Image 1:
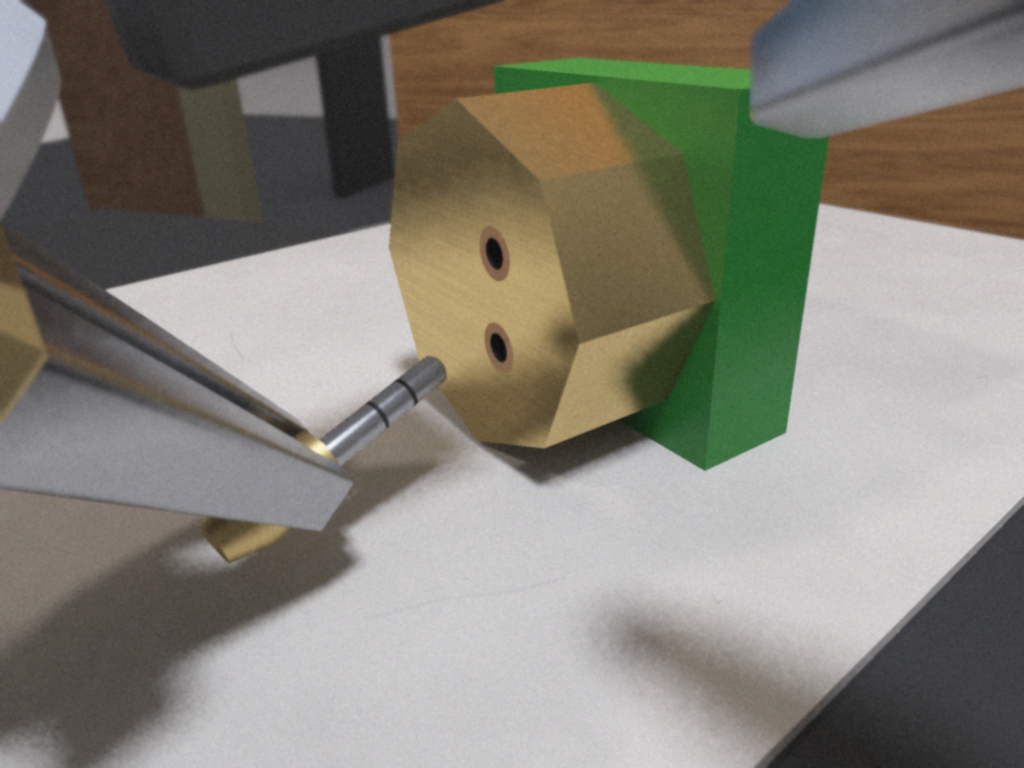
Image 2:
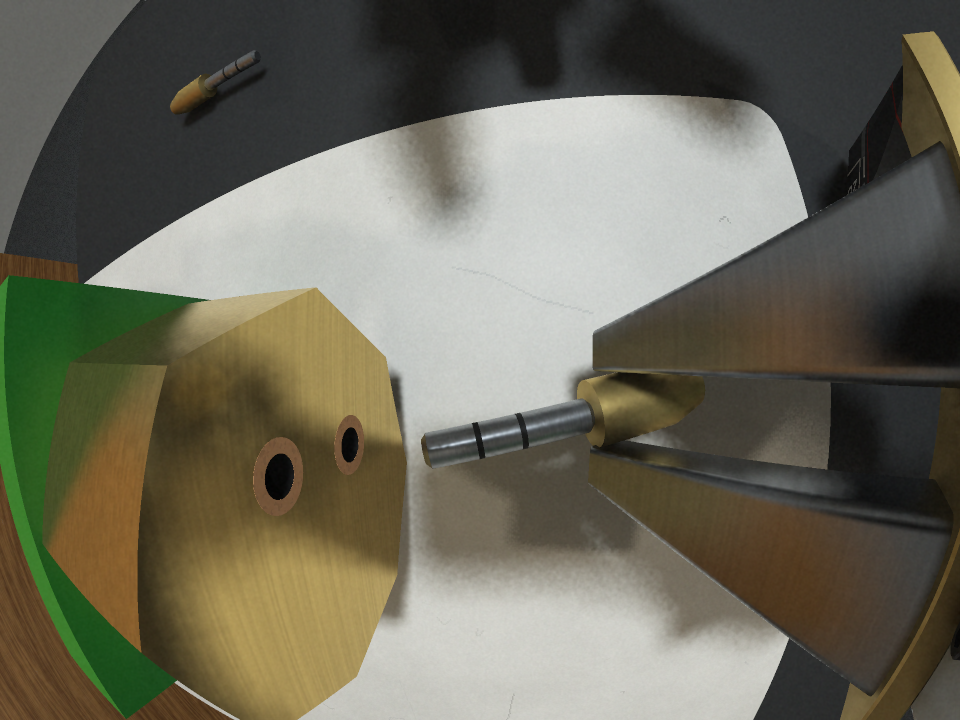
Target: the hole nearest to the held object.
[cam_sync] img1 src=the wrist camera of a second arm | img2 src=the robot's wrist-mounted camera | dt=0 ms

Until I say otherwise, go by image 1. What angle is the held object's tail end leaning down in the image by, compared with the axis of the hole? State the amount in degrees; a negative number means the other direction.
19
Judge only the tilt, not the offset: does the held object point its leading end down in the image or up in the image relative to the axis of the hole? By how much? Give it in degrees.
Up, 19 degrees
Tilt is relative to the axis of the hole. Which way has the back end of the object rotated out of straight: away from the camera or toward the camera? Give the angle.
Toward the camera, 3°
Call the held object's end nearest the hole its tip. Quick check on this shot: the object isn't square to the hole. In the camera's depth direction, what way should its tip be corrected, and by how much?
Toward the camera, 3°
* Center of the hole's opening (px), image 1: (498,347)
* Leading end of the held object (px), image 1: (438,365)
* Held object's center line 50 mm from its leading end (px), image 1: (232,530)
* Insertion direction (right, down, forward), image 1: [0.83, -0.28, 0.49]
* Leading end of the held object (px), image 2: (423,451)
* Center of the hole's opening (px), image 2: (350,444)
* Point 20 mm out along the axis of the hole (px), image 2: (455,453)
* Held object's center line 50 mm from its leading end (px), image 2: (679,389)
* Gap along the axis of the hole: 14 mm
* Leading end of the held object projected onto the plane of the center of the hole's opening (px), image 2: (350,445)
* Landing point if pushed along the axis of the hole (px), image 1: (498,347)
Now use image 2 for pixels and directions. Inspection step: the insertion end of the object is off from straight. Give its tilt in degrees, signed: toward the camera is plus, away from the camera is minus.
12°
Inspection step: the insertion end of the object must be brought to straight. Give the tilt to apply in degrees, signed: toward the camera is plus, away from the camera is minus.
-12°
